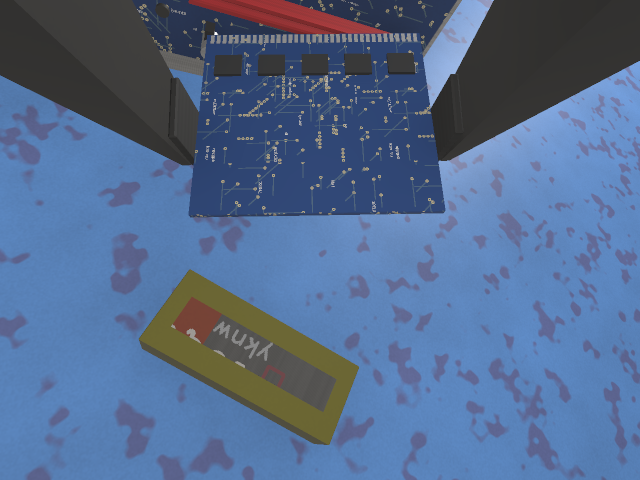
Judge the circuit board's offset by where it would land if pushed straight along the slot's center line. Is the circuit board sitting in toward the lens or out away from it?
out
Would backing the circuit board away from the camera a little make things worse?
Yes
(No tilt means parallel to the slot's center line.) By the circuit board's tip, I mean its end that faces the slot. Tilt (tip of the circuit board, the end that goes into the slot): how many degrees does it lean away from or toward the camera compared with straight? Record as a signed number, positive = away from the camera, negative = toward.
-4.9°
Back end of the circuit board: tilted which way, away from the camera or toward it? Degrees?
Away from the camera, 4.9°
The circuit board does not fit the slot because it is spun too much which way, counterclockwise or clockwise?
counterclockwise
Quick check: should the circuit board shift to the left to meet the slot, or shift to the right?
It should shift to the left.
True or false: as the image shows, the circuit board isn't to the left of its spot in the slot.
True
